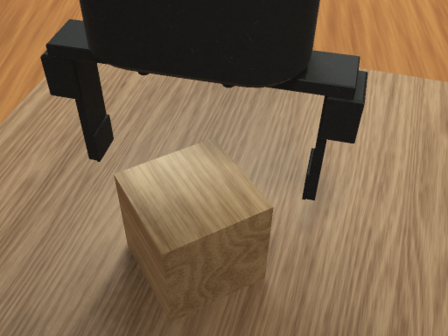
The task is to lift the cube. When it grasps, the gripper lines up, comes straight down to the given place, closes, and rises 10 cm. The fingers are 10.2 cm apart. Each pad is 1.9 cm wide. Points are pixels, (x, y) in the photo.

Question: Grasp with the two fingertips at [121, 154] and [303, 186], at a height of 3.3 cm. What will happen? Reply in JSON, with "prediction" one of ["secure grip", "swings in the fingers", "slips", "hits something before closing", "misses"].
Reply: {"prediction": "slips"}
